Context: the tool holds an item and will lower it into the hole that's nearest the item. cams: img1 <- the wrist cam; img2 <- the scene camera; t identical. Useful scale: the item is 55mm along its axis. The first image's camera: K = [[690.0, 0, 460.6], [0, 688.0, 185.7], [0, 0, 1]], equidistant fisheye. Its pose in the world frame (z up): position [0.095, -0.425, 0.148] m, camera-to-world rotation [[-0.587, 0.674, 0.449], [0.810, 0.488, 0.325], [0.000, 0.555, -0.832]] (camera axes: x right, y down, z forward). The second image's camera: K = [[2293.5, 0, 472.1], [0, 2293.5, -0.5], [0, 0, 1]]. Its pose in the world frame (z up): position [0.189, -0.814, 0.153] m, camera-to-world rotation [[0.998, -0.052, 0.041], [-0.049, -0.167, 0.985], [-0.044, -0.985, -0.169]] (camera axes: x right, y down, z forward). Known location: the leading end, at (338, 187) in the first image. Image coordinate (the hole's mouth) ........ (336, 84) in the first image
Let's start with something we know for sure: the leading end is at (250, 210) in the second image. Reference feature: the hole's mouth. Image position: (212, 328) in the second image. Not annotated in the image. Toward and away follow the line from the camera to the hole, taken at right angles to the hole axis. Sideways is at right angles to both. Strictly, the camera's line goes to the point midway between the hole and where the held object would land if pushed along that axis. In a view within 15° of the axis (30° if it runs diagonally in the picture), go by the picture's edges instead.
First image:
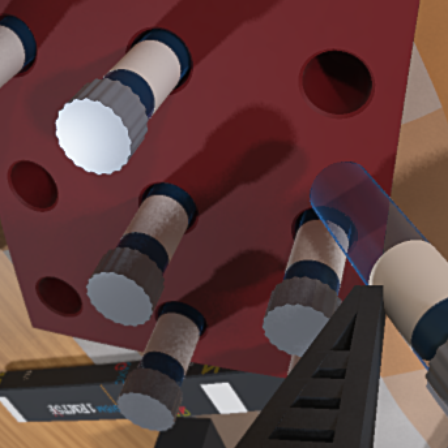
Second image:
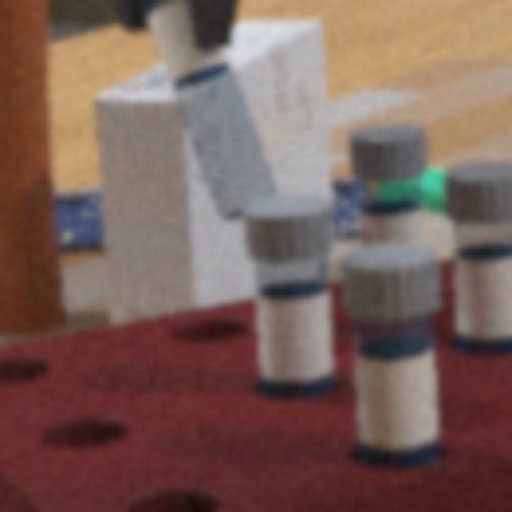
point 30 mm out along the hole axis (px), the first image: (307, 165)
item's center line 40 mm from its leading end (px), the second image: (179, 13)
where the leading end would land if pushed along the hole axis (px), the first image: (352, 134)
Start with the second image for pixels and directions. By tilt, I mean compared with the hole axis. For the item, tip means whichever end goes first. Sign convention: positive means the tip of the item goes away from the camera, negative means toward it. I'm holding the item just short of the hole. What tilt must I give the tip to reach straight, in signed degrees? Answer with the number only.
26
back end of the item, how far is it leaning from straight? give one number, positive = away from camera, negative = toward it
+26°
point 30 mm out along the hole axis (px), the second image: (201, 168)
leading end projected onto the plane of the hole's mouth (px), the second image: (257, 312)
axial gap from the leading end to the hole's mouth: 19.5 mm
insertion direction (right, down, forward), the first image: [0.00, -0.55, 0.83]
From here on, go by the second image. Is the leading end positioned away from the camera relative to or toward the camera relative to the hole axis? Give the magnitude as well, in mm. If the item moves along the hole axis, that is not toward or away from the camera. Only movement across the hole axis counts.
away, 8.0 mm
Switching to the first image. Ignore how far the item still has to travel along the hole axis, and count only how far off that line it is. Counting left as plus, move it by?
6.2 mm
